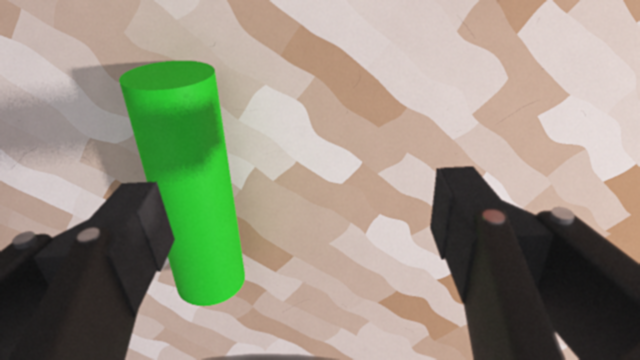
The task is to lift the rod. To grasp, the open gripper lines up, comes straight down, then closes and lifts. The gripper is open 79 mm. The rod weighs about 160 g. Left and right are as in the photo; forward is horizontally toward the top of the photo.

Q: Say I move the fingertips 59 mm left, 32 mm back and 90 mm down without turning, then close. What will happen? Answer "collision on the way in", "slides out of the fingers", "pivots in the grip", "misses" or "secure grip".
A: secure grip

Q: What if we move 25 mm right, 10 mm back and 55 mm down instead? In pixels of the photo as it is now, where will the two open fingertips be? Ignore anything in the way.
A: (269, 152) and (458, 142)

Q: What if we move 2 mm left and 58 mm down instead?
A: (203, 127) and (394, 117)

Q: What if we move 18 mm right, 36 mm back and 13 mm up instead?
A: (233, 327) and (482, 317)

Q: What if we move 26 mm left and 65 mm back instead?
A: (132, 348) and (339, 340)
